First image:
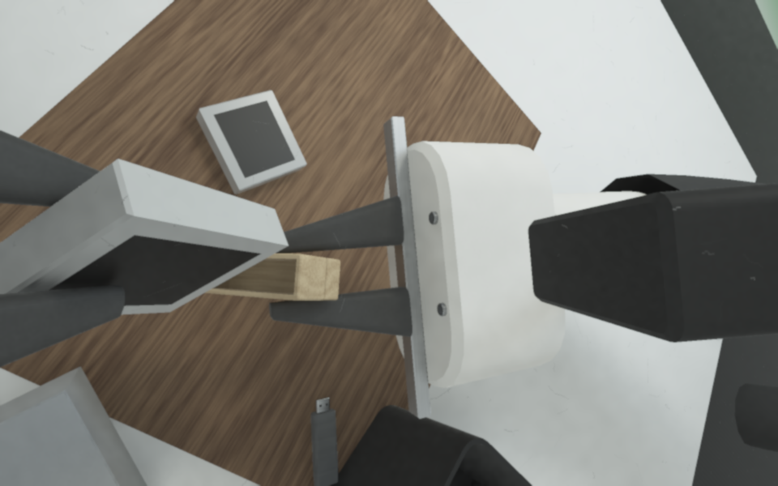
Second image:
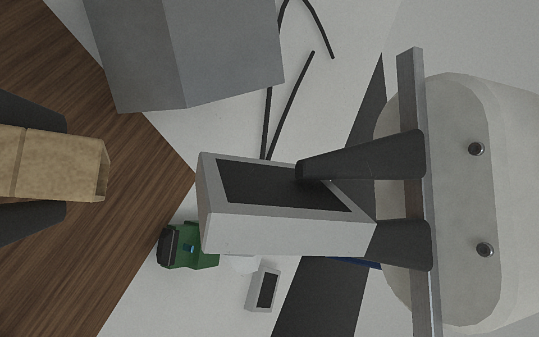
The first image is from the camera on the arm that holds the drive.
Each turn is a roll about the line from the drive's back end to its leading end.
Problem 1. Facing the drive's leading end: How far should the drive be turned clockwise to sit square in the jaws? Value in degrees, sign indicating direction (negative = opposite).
-27
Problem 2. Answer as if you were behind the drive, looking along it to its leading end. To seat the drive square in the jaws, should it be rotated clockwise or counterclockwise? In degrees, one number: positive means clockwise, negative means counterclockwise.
27
